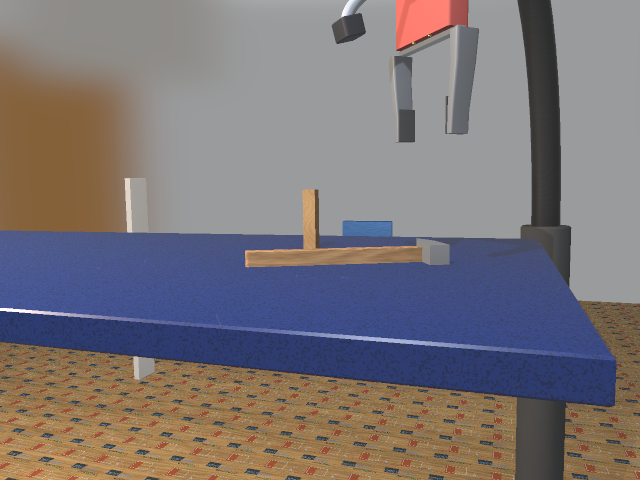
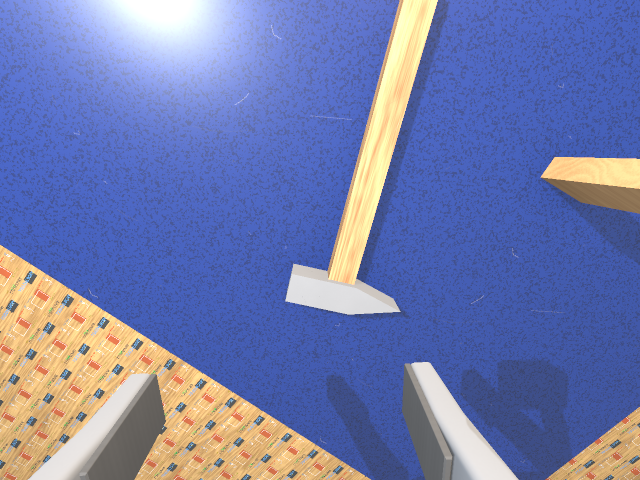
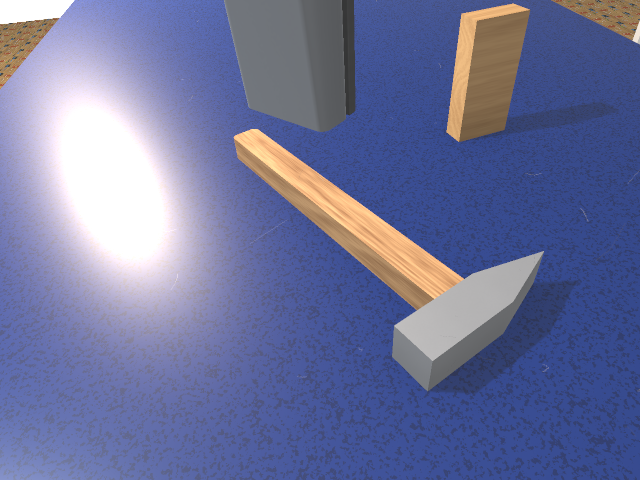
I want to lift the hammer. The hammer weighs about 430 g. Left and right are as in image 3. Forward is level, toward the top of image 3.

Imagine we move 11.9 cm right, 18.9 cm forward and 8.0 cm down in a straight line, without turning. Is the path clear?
Yes.
